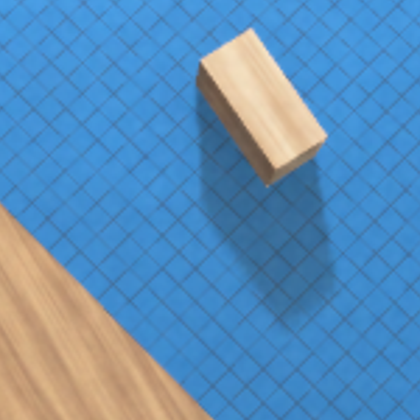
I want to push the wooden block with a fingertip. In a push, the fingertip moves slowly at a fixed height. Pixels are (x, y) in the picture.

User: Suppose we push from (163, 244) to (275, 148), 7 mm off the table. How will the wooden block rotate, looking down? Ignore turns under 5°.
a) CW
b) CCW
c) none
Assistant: b
